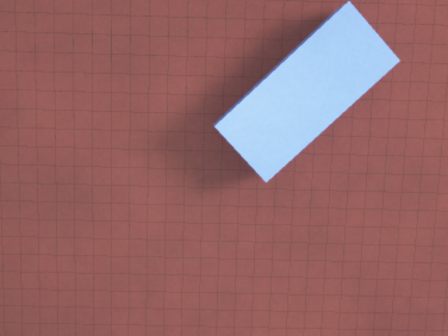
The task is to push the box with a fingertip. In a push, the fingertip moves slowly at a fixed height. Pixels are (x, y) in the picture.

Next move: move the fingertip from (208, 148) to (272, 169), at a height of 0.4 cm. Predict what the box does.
It slides, and turns counterclockwise by about 25° (seen from above).
